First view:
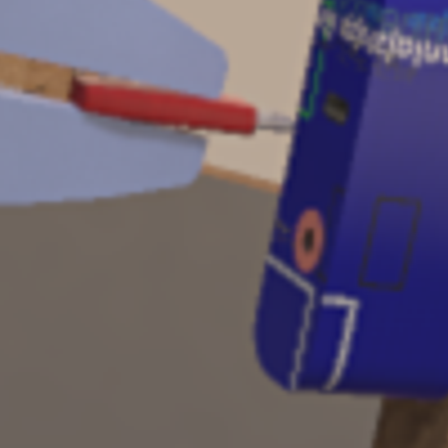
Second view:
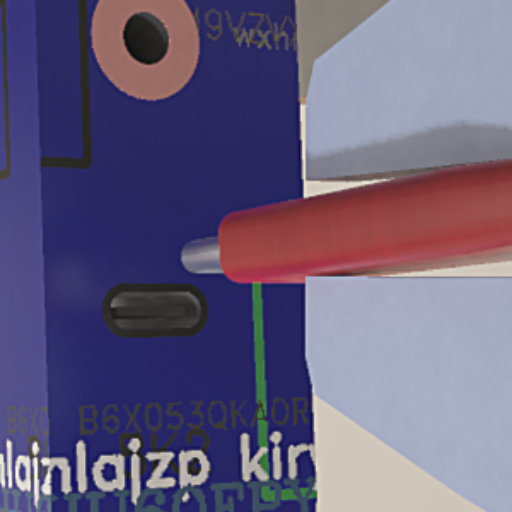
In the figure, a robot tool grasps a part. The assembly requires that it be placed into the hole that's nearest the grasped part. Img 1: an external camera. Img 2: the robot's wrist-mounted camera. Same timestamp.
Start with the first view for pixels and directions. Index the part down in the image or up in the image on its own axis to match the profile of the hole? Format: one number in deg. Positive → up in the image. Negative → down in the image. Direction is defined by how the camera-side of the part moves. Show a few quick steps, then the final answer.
Across its tip, its midline runs from (282, 129) to (285, 114)
Matched to the hole, that would run from (282, 129) to (285, 114)
So it's rolled about 0°
Answer: 0
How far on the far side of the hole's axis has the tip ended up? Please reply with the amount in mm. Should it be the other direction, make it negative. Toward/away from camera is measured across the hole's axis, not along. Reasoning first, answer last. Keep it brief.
The first view: tip at (284, 122), hole at (336, 108)
The second view: tip at (224, 257), hole at (156, 310)
Let g be the gap along the axis, d the offset away from the first view's camera, and s the offset downward in the first view
s ≈ 3.5 mm
In the first view it looks 8.2 mm out along the axis: 0.91 g + 0.42 d = 8.2
In the second view it looks 5.8 mm out along the axis: 0.53 g + 0.85 d - 0.07 s = 5.8
Solving: g = 8.0 mm, d = 2.1 mm
Answer: 2.1
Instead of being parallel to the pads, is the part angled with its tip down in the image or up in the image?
up
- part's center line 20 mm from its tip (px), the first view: (170, 106)
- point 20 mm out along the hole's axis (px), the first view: (225, 92)
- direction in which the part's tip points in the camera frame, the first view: [0.87, 0.11, 0.49]
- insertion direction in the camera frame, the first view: [0.87, 0.11, 0.49]
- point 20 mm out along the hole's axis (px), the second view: (307, 294)
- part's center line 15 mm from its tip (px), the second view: (351, 236)
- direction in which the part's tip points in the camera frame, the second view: [-0.39, 0.07, 0.92]
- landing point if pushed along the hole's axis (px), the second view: (169, 265)
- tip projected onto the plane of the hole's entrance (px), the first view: (328, 128)
